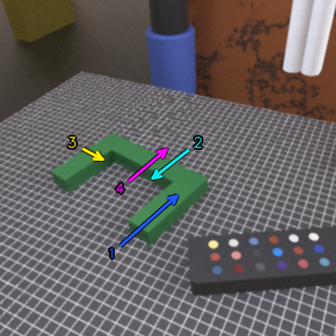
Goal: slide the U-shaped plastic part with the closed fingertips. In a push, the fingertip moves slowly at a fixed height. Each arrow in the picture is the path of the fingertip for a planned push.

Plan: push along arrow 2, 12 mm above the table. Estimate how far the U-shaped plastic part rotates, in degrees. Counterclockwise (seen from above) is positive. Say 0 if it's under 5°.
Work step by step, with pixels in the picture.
The push goes from (188, 150) to (153, 178).
In the picture, it goes mostly left.
The center of mass is at (136, 175).
The push's line passes below the center of mass.
Pushing left, below the center of mass, turns it clockwise.
Answer: -19
